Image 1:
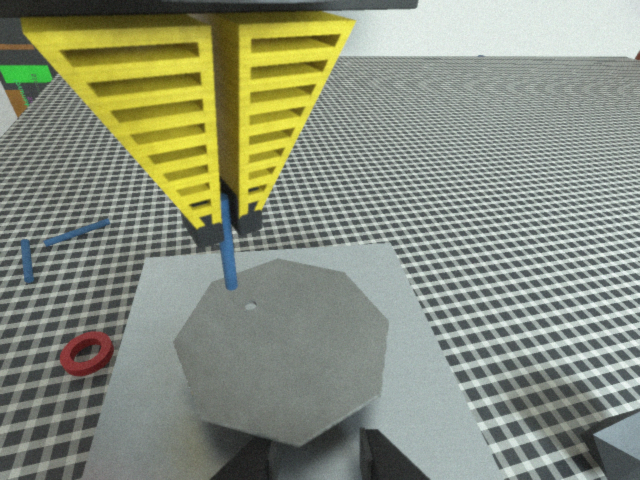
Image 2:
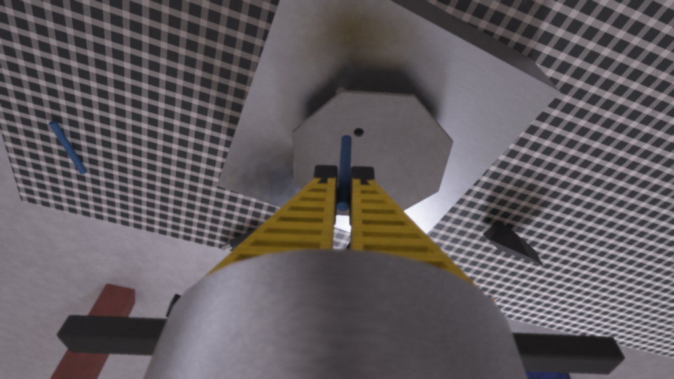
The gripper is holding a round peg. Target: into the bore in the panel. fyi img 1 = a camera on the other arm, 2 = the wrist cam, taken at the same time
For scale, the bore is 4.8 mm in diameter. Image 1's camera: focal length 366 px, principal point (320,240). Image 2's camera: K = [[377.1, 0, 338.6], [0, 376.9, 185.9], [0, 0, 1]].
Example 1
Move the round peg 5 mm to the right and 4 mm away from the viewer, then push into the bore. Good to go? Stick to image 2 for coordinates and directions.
Yes. It's already straight, so go ahead.
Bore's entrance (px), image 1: (250,305)
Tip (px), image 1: (231,285)
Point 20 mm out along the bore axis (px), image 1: (247,268)
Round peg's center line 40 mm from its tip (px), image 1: (220,198)
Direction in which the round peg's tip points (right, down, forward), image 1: [-0.07, 0.75, 0.66]
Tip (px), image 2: (346,139)
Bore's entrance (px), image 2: (358,132)
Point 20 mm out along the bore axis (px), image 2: (358,158)
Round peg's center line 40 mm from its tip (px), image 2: (342,206)
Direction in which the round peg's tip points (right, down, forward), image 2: [0.05, -0.68, 0.73]
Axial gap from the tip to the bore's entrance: 11 mm
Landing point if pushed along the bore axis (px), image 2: (347,125)
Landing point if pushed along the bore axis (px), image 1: (234,304)
